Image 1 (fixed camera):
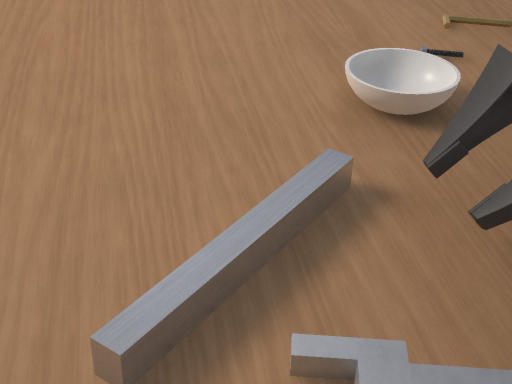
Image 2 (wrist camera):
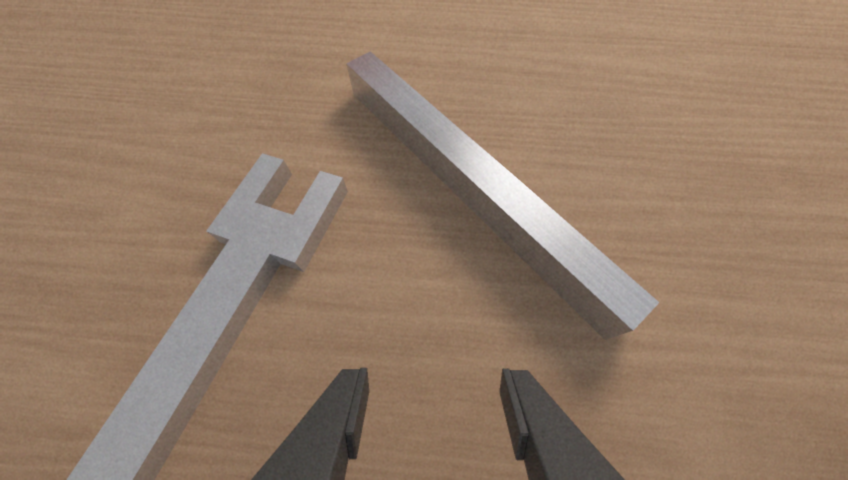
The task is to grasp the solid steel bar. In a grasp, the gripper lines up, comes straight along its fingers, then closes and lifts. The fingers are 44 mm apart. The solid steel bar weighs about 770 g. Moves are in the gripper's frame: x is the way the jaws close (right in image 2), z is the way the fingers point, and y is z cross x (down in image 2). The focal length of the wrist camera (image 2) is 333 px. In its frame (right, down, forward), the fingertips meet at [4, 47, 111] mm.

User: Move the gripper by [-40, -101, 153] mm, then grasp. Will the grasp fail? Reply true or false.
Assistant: true

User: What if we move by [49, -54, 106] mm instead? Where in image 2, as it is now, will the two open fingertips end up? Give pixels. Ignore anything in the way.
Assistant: [480, 158] and [559, 158]

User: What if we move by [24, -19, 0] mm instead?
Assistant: [442, 333] and [584, 334]
